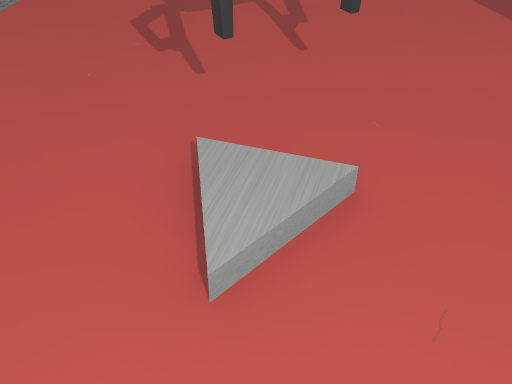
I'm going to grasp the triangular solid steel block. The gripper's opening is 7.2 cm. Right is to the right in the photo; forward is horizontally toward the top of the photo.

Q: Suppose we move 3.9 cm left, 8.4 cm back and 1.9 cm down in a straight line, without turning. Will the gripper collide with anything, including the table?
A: No.
